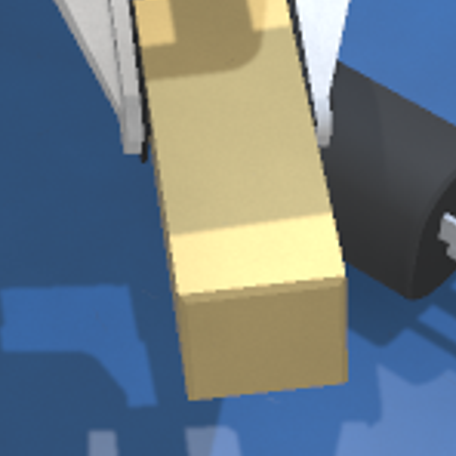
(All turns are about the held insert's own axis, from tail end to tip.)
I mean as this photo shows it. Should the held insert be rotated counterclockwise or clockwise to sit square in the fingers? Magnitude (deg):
7 deg clockwise

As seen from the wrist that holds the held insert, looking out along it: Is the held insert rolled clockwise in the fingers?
Yes
